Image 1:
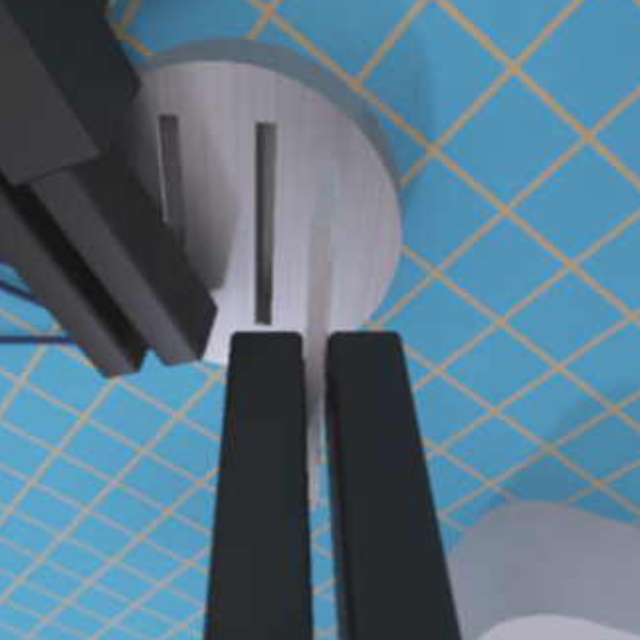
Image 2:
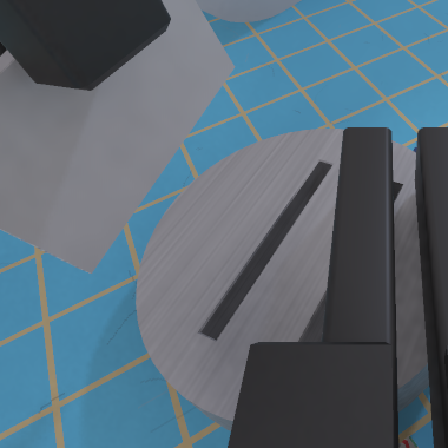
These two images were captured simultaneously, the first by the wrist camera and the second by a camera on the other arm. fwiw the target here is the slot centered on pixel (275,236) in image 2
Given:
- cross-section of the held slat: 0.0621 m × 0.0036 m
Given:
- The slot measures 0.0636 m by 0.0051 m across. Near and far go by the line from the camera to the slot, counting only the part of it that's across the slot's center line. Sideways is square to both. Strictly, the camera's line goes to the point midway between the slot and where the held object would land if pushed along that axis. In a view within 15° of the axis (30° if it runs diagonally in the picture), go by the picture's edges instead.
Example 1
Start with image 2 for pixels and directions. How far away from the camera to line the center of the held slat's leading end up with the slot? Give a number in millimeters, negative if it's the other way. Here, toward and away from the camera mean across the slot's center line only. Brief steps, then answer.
Image 2: leading end at [167, 156], slot at [275, 236]
Image 1: leading end at [324, 293], slot at [263, 235]
Let g be the gap along the axis, d the offset away from image 2's camera, and s the offset to the right in image 2
s ≈ -15.8 mm
In image 2 it looks 28.9 mm out along the axis: 0.59 g + 0.8 d + 0.07 s = 28.9
In image 1 it looks 17.7 mm across the axis (right is positive): 0.94 d - 0.35 s = 17.7
Solving: g = 33.3 mm, d = 12.9 mm
So: -12.9

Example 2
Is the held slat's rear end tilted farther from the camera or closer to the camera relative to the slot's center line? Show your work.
Leading end at [167, 156]
20 mm back along its center line: [117, 105]
If it were straight, that would be at [131, 94]
The difference has a component of 4.4 px closer to the camera
At about 2.62 px/mm, that's 4.4 / 2.62 = 1.7 mm
Its rear end leans asin(1.7 / 20) = 5° that way, so its leading end points farther from the camera
So: closer

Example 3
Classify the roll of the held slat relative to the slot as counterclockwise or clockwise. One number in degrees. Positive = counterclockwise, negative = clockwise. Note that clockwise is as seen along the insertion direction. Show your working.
Across its leading end, its midline runs from [86, 271] to [230, 66]
Matched to the slot, that would run from [83, 270] to [232, 67]
So it's rolled about 2° counterclockwise
So: 2

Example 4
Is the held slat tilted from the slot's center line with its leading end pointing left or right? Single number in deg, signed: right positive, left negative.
10

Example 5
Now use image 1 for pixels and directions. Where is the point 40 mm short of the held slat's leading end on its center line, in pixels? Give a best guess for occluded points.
[314, 378]

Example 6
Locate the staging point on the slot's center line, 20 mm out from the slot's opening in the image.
[251, 274]

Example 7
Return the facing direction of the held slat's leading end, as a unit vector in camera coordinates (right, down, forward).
[0.10, -0.50, 0.86]

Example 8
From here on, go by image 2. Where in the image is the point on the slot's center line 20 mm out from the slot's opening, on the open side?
[258, 194]

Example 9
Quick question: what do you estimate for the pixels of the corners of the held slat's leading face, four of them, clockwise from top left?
[224, 65], [235, 67], [92, 274], [80, 269]

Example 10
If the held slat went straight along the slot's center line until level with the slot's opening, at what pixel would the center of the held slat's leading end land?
[209, 231]

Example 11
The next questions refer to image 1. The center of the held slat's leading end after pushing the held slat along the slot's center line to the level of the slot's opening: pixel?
[335, 223]

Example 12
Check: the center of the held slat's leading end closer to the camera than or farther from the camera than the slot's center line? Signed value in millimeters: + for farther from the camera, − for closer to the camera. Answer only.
-8.7

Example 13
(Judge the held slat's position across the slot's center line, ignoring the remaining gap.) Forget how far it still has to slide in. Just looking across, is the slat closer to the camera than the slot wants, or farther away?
closer
